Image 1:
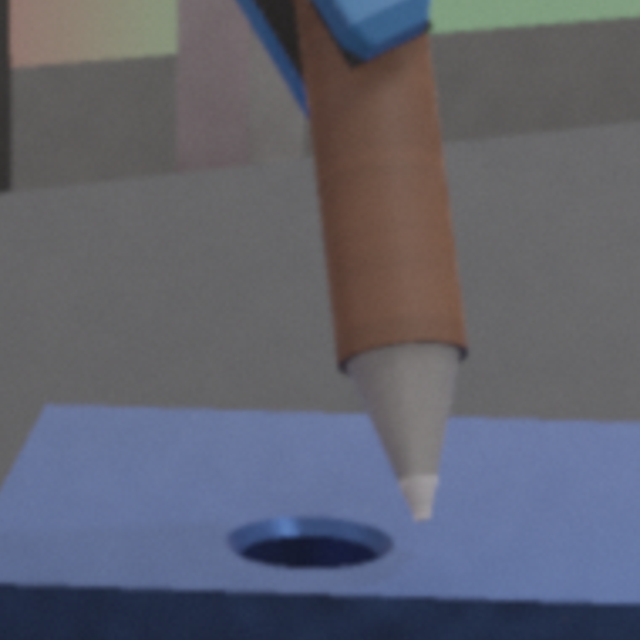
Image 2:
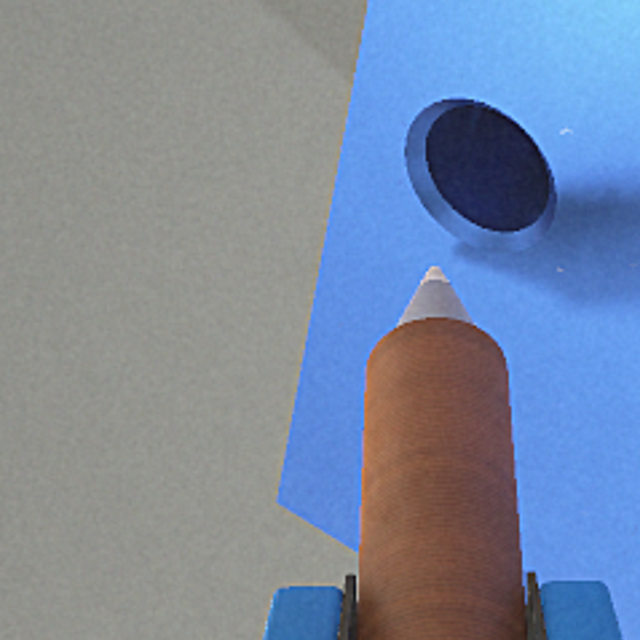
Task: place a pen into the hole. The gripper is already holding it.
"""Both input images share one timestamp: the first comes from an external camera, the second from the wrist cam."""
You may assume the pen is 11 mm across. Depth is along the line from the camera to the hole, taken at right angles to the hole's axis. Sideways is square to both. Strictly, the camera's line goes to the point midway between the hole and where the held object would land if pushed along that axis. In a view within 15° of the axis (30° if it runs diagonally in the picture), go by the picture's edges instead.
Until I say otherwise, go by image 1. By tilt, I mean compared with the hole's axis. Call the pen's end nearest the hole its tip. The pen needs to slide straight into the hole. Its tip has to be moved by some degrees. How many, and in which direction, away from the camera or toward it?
30 degrees, away from the camera.
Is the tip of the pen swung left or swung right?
It's swung right.
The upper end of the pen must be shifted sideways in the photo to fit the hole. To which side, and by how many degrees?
Right, 8°
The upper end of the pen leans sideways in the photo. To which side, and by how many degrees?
Left, 8°
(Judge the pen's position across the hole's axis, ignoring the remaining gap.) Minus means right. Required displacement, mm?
9 mm
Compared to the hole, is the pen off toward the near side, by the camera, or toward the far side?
Toward the near side, 1 mm.
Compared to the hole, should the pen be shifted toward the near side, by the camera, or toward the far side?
Toward the far side, 1 mm.
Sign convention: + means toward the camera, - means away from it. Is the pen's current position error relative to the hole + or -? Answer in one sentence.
The error is +.
